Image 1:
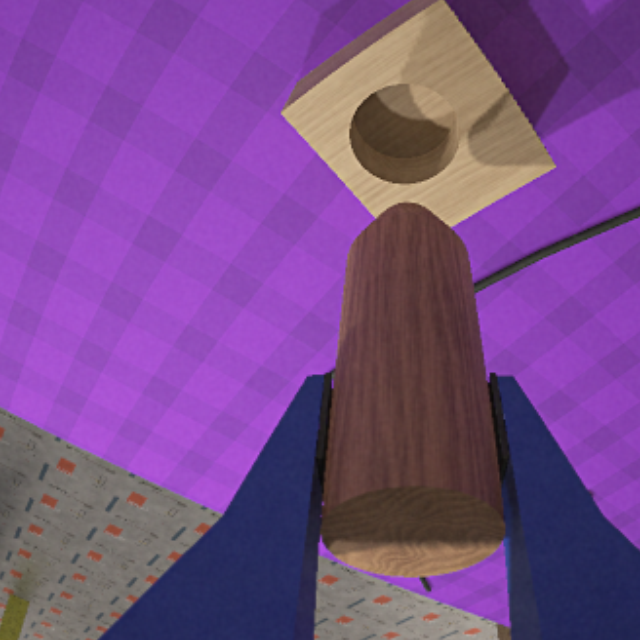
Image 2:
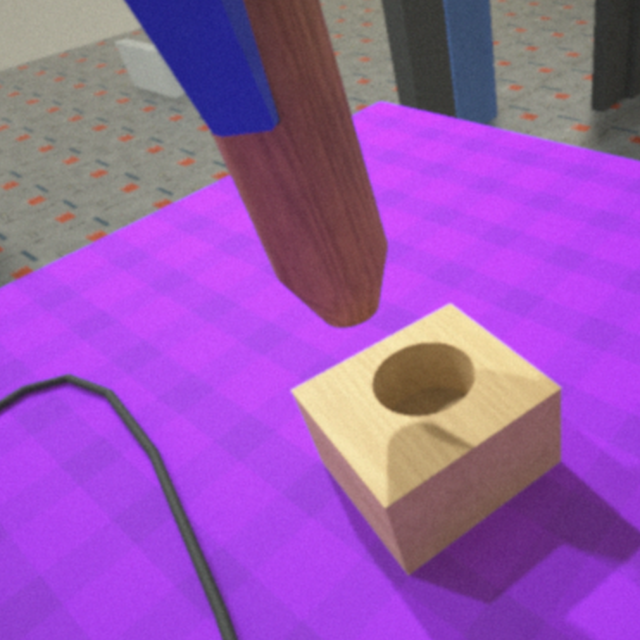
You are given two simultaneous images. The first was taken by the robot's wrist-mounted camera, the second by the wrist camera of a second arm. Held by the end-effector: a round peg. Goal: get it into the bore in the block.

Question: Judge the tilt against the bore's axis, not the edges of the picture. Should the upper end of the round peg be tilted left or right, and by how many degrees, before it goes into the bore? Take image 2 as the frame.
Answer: Right, 3 degrees

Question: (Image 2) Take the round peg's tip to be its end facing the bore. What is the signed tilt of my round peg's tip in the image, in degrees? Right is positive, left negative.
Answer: 3°

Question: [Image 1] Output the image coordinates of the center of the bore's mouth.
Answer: (404, 135)

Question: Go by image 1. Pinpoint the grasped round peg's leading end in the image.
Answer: (407, 228)

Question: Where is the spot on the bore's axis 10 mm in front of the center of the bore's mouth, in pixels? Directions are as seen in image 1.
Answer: (405, 148)

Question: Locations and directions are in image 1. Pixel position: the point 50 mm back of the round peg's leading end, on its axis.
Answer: (410, 377)

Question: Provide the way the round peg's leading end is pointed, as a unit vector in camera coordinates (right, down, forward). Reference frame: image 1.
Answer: [0.01, -0.77, 0.63]

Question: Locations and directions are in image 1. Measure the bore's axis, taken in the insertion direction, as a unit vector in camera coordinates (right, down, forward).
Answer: [0.00, -0.74, 0.67]

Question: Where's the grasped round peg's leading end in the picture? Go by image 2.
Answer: (351, 309)

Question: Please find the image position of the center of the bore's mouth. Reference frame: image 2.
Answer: (423, 376)

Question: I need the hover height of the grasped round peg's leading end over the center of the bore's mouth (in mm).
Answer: 26 mm

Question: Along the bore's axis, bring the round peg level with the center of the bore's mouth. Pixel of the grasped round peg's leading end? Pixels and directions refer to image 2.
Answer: (372, 381)

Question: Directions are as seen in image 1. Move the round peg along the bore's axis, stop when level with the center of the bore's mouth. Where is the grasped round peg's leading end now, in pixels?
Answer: (405, 183)
